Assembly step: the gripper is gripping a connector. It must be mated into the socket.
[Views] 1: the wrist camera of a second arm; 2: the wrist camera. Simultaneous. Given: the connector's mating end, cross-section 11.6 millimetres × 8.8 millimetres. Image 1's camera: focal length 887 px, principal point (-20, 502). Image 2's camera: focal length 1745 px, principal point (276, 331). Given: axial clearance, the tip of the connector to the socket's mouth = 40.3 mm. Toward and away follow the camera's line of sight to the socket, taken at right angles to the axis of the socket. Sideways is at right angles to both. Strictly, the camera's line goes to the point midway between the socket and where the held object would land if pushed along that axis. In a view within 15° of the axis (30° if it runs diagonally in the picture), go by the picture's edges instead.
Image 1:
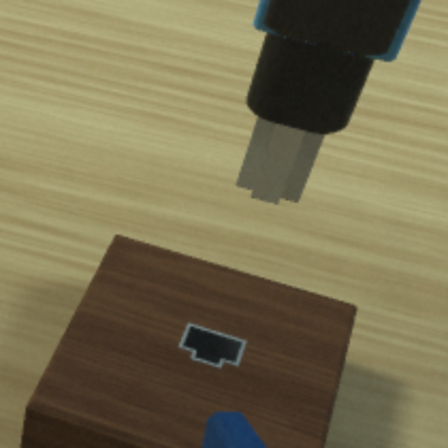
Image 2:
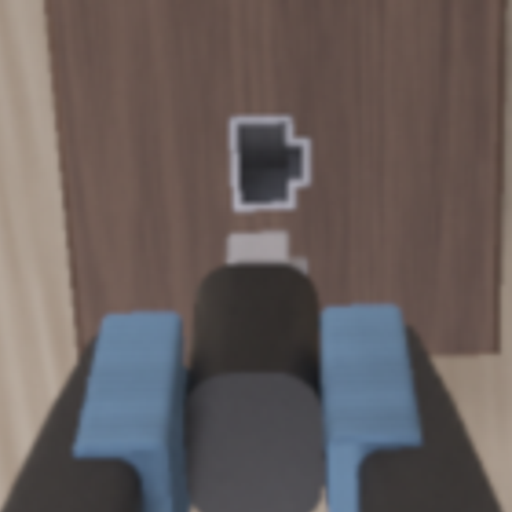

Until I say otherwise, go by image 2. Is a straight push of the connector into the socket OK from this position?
Yes. It's lined up and straight, so slide it straight in.
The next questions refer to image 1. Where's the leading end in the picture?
(269, 185)
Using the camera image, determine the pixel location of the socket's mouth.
(212, 344)
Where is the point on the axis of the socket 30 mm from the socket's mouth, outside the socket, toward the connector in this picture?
(253, 231)
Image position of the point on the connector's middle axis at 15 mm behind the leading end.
(297, 108)
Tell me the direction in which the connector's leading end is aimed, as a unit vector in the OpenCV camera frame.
[-0.05, 0.58, 0.81]
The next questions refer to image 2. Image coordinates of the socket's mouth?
(262, 163)
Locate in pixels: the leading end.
(260, 278)
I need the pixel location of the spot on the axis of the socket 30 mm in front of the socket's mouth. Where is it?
(260, 244)
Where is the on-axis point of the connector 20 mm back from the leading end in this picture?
(257, 351)
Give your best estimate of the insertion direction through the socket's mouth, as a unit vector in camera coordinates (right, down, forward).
[0.00, -0.42, 0.91]
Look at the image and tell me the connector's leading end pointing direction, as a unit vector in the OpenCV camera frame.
[0.00, -0.42, 0.91]
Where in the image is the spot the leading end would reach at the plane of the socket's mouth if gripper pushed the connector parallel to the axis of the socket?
(262, 163)
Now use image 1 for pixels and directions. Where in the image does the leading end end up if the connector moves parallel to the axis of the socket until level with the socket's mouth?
(212, 344)
